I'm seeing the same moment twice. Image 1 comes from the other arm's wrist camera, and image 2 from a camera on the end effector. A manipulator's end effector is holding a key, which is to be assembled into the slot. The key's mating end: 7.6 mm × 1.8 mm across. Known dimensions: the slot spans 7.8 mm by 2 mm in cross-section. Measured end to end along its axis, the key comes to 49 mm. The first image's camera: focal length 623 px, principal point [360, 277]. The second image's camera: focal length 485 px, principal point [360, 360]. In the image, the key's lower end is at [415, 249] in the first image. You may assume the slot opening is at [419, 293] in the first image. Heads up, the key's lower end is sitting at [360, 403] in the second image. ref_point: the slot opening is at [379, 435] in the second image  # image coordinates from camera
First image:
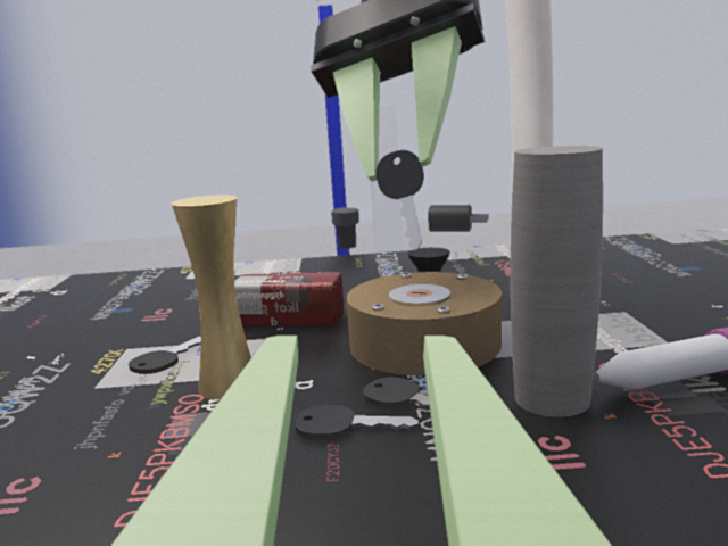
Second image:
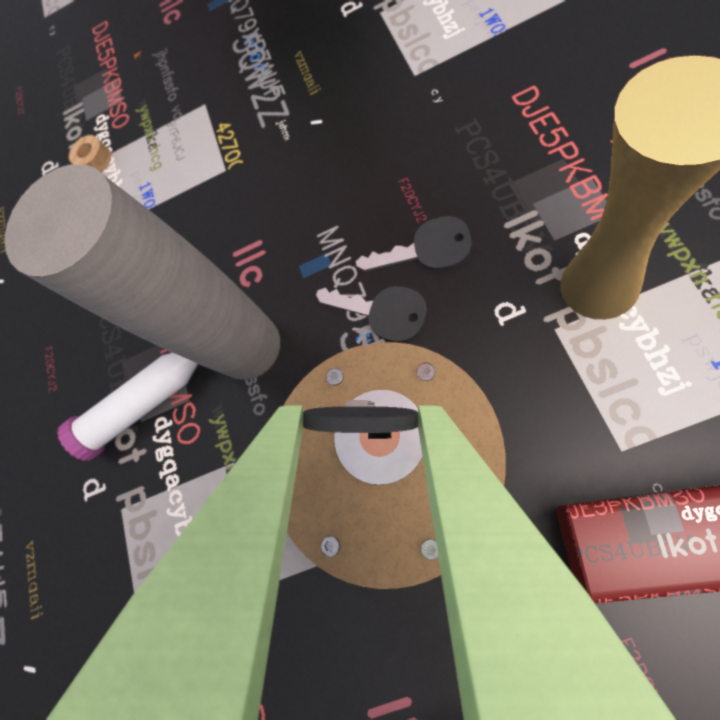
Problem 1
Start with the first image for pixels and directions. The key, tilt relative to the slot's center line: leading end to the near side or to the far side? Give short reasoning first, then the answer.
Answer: If it were straight, the key would be seen about 76° from end-on
It's seen about 96° from end-on
Its back end leans 96 - 76 = 20° to the far side, so its leading end points to the near side
Answer: Near side
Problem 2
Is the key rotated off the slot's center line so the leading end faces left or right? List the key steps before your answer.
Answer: Leading end at [415, 249]
30 mm back along its center line: [403, 189]
If it were straight, that would be at [413, 187]
The difference has a component of 10.5 px left
At about 2.09 px/mm, that's 10.5 / 2.09 = 5.0 mm
Its back end leans asin(5.0 / 30) = 10° that way, so its leading end points right
Answer: Right
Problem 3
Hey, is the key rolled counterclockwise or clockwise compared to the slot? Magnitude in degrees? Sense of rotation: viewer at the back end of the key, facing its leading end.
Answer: 1 deg clockwise
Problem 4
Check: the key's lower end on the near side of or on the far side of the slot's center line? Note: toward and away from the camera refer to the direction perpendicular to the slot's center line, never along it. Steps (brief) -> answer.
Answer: The first image: leading end at [415, 249], slot at [419, 293]
The second image: leading end at [360, 403], slot at [379, 435]
Let g be the gap along the axis, d the offset away from the first image's camera, and s the offset to the right in the first image
s ≈ -1.0 mm
In the first image it looks 21.3 mm out along the axis: 0.95 g + 0.3 d = 21.3
In the second image it looks 9.6 mm out along the axis: 0.25 g - 0.71 d + 0.66 s = 9.6
Solving: g = 24.3 mm, d = -5.9 mm
Answer: Near side
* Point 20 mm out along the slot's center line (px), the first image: [418, 254]
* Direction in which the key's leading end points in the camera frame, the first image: [0.20, 0.98, -0.08]
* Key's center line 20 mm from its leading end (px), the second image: [360, 409]
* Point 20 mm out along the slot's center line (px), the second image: [365, 426]
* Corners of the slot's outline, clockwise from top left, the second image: [367, 432], [391, 432], [391, 438], [367, 439]
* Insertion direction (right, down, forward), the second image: [0.25, 0.28, 0.93]
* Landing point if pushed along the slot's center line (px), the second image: [378, 417]
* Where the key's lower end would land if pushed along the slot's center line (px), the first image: [417, 296]
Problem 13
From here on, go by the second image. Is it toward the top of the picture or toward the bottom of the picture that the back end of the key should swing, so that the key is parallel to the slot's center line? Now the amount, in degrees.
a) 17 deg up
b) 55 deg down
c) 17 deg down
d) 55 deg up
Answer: a
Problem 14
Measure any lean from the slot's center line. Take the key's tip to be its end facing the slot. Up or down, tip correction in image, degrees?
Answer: Down 17°
